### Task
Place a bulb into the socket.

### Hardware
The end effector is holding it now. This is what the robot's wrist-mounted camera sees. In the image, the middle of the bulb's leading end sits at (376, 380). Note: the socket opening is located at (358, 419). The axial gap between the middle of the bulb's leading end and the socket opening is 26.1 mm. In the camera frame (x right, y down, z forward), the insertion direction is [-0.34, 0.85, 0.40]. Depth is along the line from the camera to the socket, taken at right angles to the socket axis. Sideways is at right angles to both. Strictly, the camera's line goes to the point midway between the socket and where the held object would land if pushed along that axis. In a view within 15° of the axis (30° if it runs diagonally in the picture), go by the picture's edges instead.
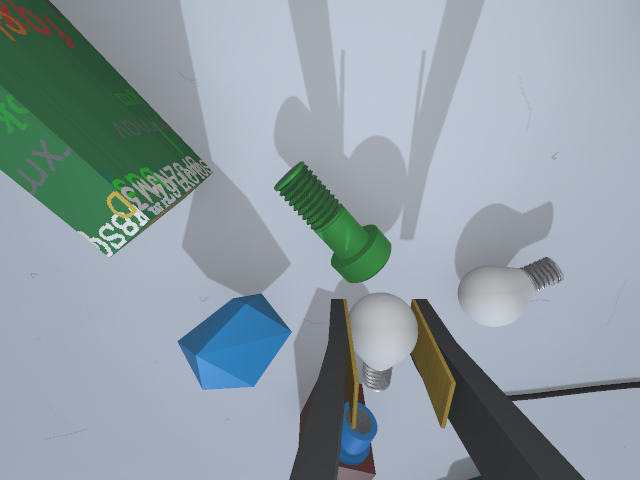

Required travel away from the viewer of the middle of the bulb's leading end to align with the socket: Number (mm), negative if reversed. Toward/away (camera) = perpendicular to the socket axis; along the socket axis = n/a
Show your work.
Leading end at (376, 380), socket at (358, 419)
Gap along the axis ≈ 26.1 mm
Pushed straight in, it lands at (352, 419)
Its miss has a component of 3.7 px toward the viewer
Scale that way ≈ 1.73 px/mm
Offset = 3.7 / 1.73 = 2.1 mm
Final answer: 2.1
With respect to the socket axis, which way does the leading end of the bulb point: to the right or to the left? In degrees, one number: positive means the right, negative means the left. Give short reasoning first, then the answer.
Leading end at (376, 380)
30 mm back along its center line: (382, 322)
If it were straight, that would be at (408, 327)
The difference has a component of 24.4 px to the left
At about 2.78 px/mm, that's 24.4 / 2.78 = 8.8 mm
Its tail end leans asin(8.8 / 30) = 17° that way, so its leading end points to the right
Final answer: 17
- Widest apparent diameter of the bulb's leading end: 28 px
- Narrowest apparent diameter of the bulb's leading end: 21 px
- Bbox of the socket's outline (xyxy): [345, 406, 371, 434]
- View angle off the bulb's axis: 43 degrees
